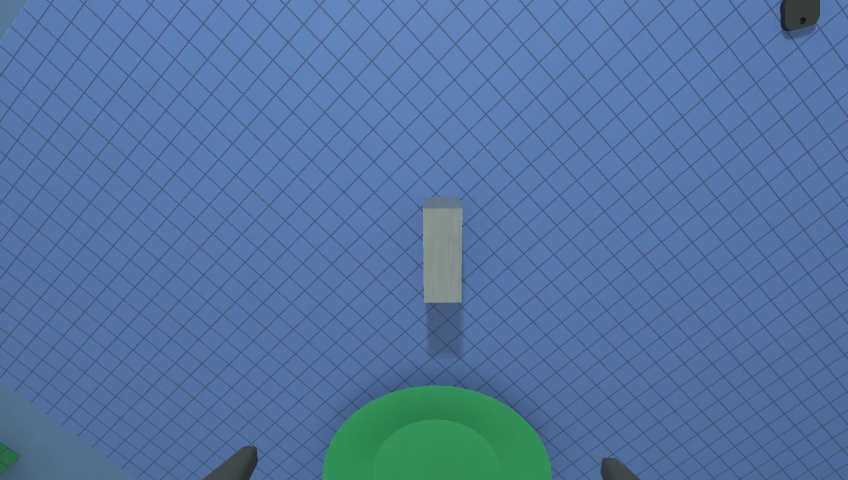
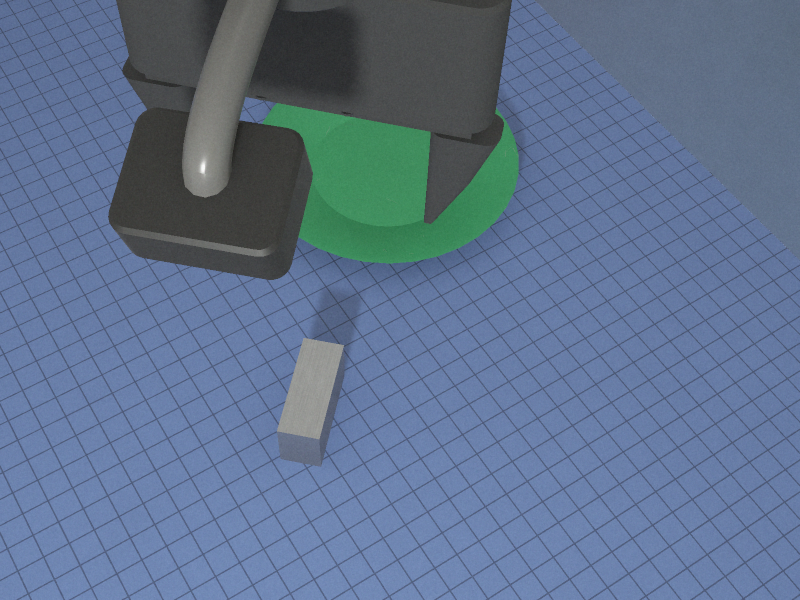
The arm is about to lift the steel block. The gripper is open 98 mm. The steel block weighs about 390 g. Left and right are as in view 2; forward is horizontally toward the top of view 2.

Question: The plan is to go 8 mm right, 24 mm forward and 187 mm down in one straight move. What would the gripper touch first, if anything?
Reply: Nothing
